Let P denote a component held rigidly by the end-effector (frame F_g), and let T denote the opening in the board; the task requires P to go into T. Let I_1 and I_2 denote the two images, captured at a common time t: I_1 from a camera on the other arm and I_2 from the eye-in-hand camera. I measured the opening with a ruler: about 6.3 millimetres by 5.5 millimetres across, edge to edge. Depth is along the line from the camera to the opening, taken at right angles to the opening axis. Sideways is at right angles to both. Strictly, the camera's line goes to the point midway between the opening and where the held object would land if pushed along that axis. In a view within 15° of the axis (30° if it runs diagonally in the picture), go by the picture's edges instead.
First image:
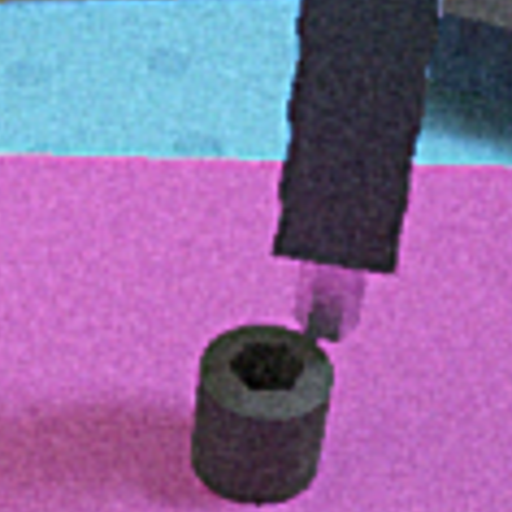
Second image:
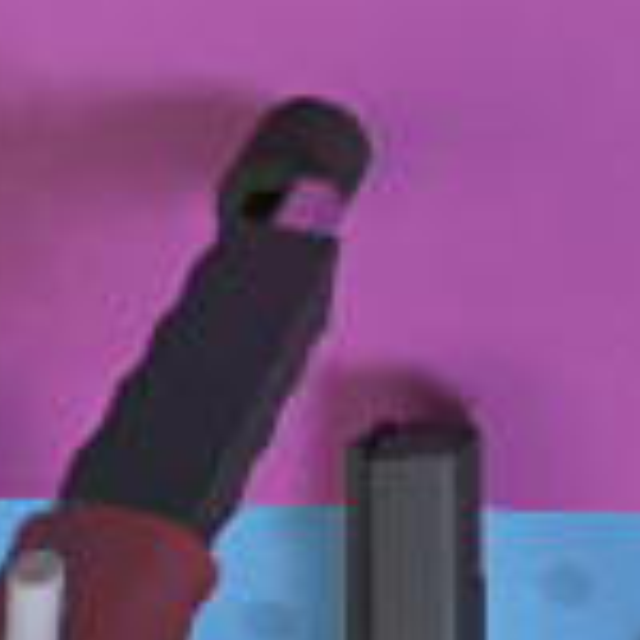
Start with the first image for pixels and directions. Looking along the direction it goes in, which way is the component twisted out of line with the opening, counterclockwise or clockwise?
It's twisted 12° clockwise out of line.
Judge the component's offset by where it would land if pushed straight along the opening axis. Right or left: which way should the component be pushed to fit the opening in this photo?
It should be pushed to the left.
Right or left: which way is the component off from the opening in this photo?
It's off to the right.
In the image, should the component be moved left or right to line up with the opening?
Left
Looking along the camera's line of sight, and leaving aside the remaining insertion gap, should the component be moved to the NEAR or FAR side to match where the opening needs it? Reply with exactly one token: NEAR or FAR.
NEAR
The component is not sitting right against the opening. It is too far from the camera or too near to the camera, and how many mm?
Too far from the camera, by 4 mm.
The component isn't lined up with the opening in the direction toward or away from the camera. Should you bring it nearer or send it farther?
Nearer
